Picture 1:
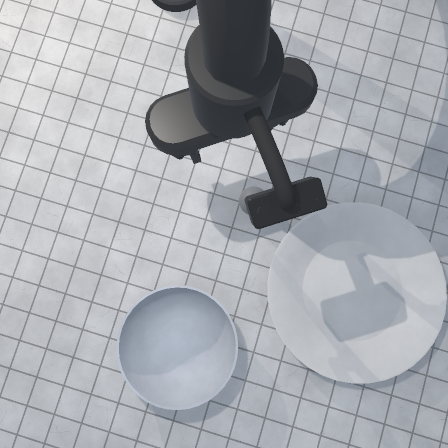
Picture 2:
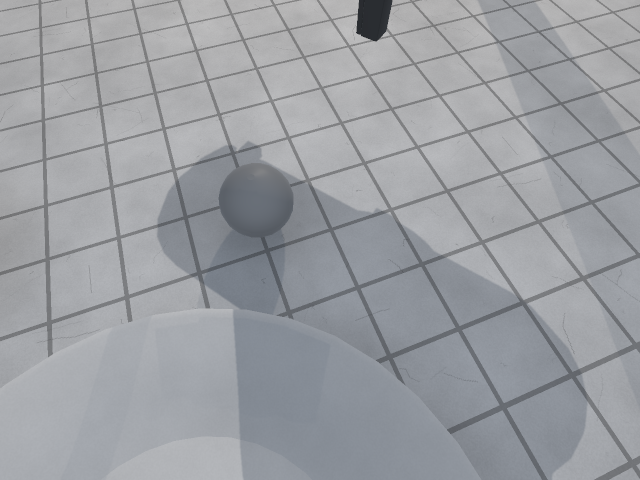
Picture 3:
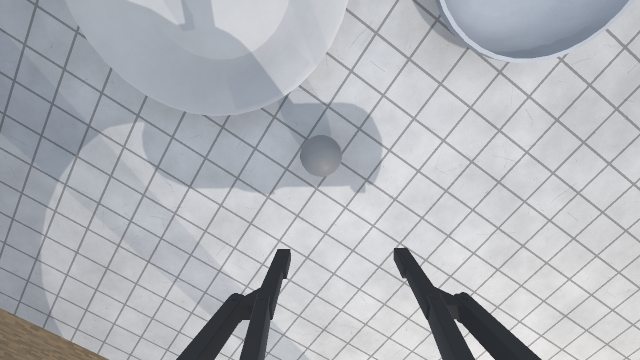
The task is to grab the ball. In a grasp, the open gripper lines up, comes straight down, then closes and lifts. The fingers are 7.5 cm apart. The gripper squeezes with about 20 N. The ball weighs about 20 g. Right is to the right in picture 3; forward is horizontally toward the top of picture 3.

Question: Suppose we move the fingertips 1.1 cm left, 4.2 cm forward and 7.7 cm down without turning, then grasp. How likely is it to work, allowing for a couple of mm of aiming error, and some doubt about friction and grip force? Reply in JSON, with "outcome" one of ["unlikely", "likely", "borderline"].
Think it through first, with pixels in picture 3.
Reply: Open fingertips: (289, 173) and (364, 171)
Their height above the table: 1.5 cm
Way in: clear.
The fingers overlap it by 2.0 cm from their tips.
Width at the pads: 3.8 cm
Once gripped, the pads press on it about 10° from head-on.
Weight: about 20 g
Center of mass: (321, 156), 1.7 cm horizontally from the middle of where it's gripped
The pads can hold that.
Answer: {"outcome": "likely"}
